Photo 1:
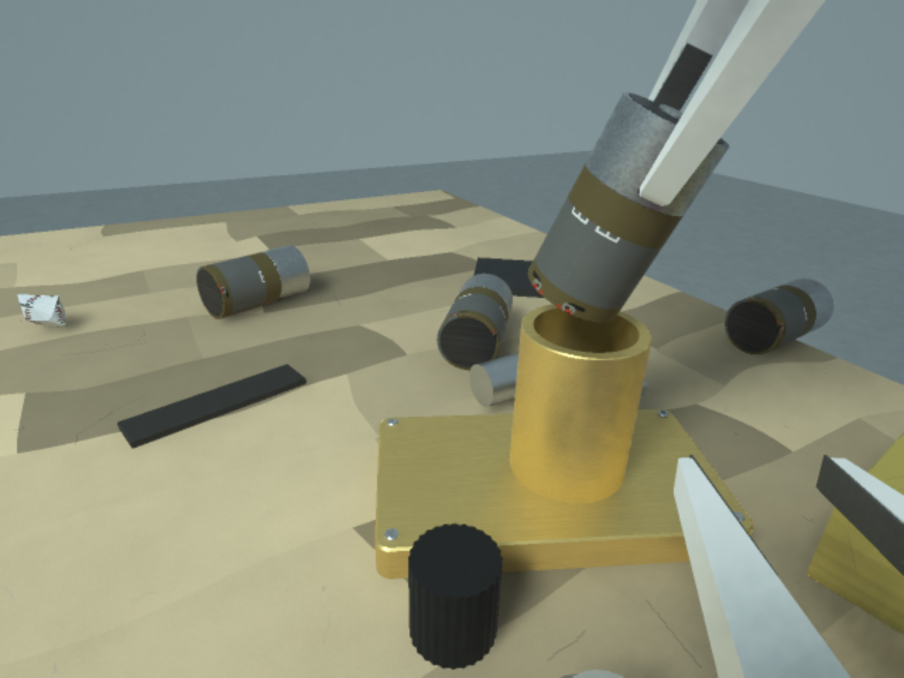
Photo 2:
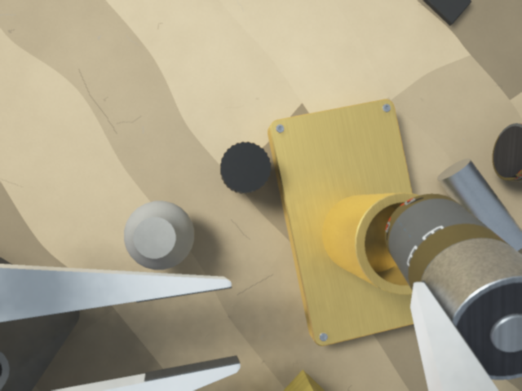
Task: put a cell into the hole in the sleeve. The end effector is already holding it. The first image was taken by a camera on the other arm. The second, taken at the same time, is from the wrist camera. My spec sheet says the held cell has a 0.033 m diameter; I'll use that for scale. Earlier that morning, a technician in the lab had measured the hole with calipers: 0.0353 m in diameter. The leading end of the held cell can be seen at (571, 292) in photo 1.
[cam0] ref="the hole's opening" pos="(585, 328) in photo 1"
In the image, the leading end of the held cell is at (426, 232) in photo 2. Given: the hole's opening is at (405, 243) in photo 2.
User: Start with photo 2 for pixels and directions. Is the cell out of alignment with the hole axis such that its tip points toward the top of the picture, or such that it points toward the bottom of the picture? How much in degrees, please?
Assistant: up, 22°
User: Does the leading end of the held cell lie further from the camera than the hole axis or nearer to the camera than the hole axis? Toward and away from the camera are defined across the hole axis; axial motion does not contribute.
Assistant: further
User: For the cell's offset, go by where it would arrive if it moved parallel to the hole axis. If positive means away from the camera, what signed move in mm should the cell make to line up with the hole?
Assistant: -2.7 mm
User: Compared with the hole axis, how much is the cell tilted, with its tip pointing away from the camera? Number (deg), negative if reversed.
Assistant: 1
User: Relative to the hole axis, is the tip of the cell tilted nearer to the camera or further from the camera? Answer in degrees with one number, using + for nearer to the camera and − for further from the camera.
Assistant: -1
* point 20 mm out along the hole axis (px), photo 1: (593, 272)
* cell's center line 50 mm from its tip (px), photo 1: (654, 154)
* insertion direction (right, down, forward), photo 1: [-0.03, 0.89, 0.45]
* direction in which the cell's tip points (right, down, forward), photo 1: [-0.38, 0.76, 0.53]
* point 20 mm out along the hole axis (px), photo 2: (428, 248)
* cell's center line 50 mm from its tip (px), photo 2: (490, 306)
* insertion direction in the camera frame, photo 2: [-0.09, 0.02, 1.00]
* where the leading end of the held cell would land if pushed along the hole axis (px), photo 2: (413, 230)
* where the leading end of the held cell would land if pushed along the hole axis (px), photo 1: (568, 322)
